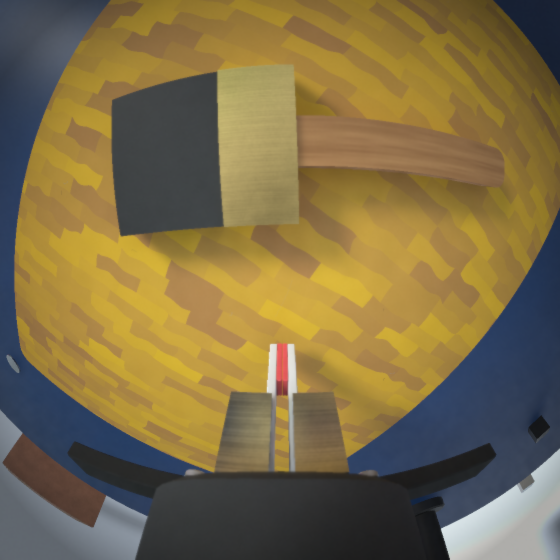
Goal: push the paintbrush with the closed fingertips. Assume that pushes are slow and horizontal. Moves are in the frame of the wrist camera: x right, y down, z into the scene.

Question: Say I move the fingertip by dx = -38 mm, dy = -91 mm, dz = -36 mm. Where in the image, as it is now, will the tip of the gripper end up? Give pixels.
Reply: (181, 122)

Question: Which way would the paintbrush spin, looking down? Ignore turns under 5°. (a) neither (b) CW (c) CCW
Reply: b
